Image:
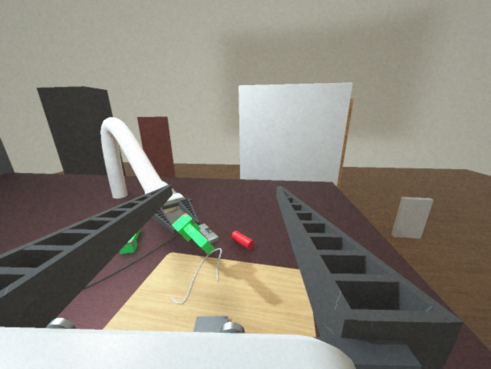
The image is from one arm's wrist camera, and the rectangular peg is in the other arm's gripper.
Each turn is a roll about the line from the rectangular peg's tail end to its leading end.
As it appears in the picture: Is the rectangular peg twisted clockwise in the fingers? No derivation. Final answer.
No

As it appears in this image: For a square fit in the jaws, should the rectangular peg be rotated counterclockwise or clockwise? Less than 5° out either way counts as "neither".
Clockwise

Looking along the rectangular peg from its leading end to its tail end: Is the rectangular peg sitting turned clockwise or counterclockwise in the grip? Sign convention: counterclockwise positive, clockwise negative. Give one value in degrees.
29
